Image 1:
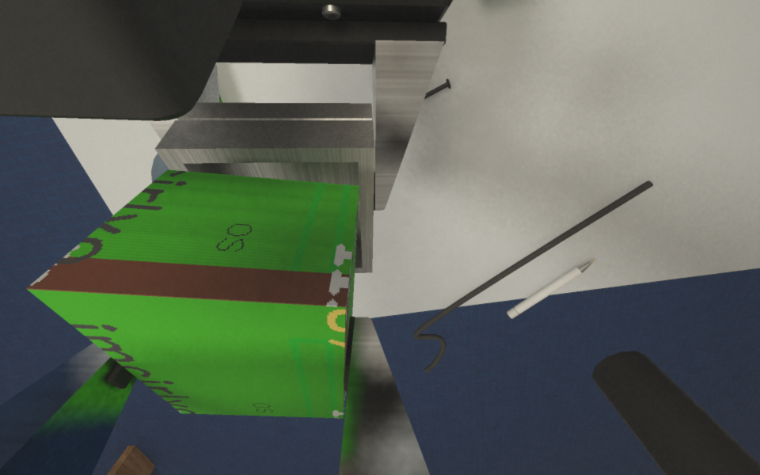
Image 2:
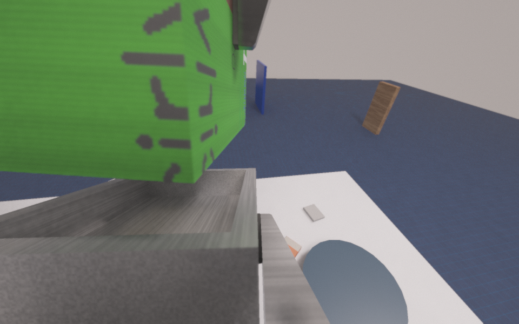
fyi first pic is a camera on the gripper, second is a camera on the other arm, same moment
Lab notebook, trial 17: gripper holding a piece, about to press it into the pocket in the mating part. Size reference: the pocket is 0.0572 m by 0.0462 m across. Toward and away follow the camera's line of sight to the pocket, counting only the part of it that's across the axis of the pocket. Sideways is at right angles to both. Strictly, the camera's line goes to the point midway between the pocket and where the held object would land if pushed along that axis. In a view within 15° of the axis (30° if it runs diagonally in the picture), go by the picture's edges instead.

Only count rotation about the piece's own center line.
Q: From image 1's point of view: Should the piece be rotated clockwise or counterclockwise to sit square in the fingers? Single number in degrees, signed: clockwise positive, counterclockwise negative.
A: -4
